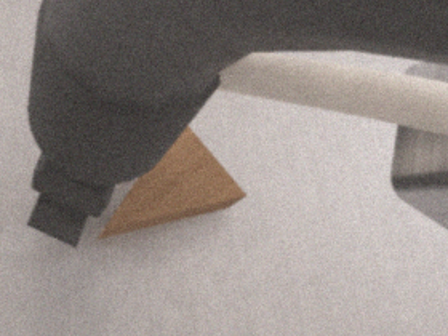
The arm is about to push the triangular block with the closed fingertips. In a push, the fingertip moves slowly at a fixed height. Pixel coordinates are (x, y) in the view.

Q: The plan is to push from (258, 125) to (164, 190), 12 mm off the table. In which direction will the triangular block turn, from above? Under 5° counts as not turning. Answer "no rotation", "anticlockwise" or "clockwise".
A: no rotation
